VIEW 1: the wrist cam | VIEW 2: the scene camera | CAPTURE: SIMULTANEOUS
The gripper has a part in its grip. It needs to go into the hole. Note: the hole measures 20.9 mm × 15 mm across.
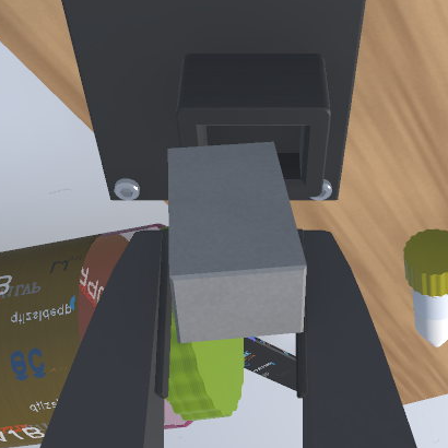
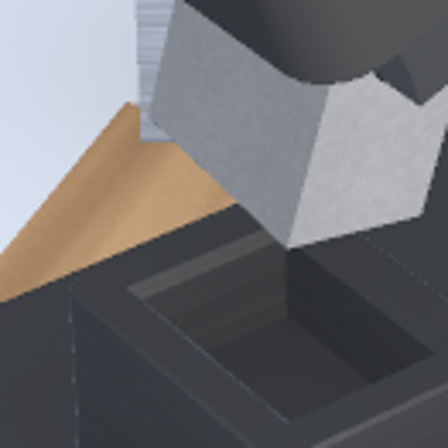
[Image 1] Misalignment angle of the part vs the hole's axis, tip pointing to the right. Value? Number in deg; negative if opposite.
-6

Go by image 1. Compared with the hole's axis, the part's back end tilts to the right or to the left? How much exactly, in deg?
6° right

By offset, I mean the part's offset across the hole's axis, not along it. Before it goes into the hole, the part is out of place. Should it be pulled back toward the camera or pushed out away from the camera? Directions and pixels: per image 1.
Pushed out

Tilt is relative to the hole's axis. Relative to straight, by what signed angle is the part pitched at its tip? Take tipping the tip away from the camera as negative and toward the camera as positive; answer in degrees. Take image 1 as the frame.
-11°

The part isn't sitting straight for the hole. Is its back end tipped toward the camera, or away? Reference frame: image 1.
Toward

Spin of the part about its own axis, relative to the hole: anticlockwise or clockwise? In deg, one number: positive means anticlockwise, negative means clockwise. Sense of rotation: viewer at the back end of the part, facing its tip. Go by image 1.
0

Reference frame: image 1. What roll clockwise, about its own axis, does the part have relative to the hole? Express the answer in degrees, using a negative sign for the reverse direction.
0
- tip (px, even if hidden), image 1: (222, 175)
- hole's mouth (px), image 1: (253, 156)
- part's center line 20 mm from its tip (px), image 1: (230, 237)
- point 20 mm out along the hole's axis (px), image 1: (253, 227)
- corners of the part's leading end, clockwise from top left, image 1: (170, 149), (270, 142), (270, 199), (176, 206)
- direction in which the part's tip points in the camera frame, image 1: [-0.11, -0.63, 0.77]
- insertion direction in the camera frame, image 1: [0.00, -0.77, 0.64]
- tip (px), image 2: (282, 170)
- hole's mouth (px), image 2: (287, 316)
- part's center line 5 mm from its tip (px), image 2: (295, 121)
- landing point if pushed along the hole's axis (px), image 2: (283, 265)
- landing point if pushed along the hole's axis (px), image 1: (224, 142)

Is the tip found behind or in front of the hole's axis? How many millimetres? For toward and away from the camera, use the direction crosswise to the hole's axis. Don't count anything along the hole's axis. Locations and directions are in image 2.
7 mm behind

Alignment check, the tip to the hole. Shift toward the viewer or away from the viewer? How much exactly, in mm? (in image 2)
7 mm toward
